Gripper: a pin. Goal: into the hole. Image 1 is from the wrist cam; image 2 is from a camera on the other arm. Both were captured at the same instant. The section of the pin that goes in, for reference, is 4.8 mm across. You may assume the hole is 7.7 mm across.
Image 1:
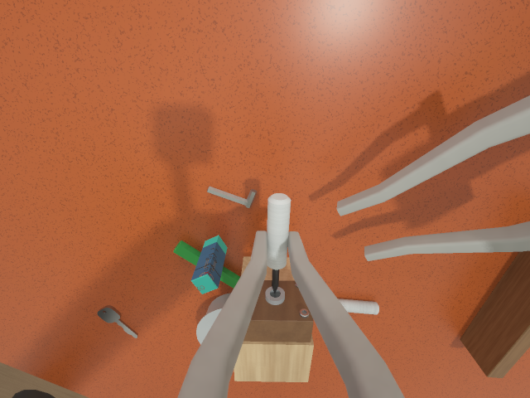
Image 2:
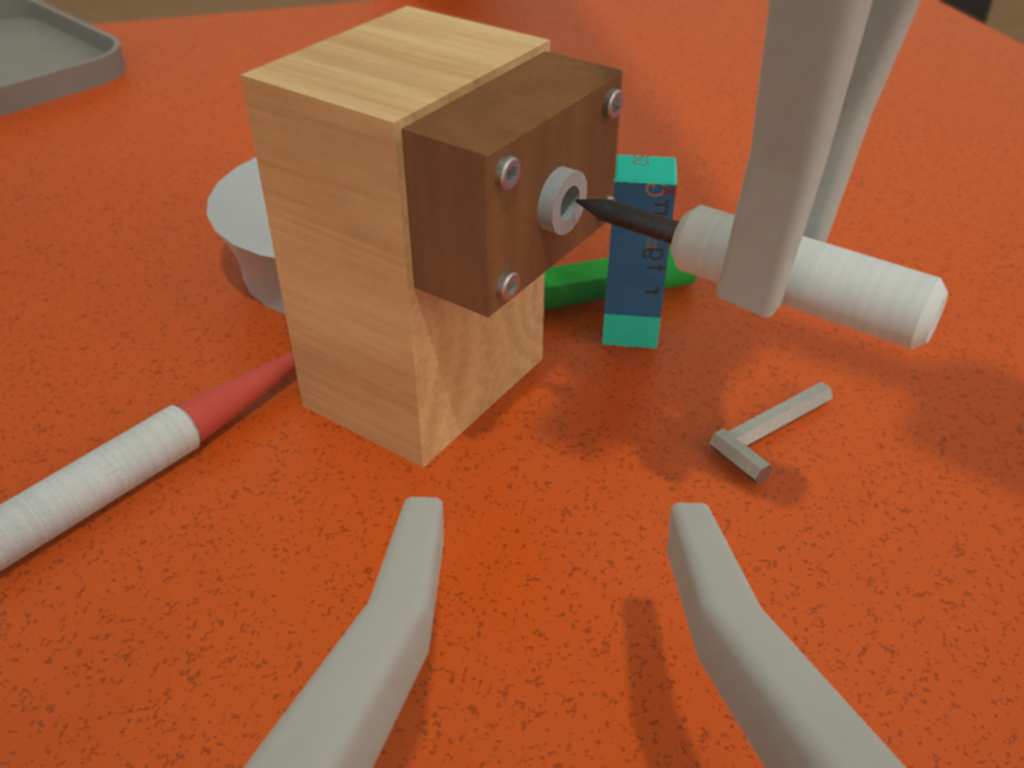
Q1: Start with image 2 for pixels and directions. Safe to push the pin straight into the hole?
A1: Yes. It's lined up and straight, so guide it straight in.

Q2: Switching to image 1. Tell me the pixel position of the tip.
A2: (274, 293)

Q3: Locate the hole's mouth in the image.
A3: (275, 293)

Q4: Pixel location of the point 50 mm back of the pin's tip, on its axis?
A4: (277, 233)

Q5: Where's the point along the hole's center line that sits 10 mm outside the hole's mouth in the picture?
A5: (275, 282)

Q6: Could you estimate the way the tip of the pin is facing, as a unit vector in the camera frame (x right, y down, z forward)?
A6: [-0.02, 0.90, 0.44]

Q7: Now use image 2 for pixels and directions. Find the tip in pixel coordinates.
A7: (576, 200)

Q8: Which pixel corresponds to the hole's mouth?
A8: (570, 203)

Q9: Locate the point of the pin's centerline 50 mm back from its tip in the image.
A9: (801, 273)

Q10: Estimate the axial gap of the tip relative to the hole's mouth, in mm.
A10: 1 mm

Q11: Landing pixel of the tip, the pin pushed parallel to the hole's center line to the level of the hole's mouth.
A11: (571, 199)

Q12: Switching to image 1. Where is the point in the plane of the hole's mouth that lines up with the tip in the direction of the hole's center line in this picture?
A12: (274, 294)
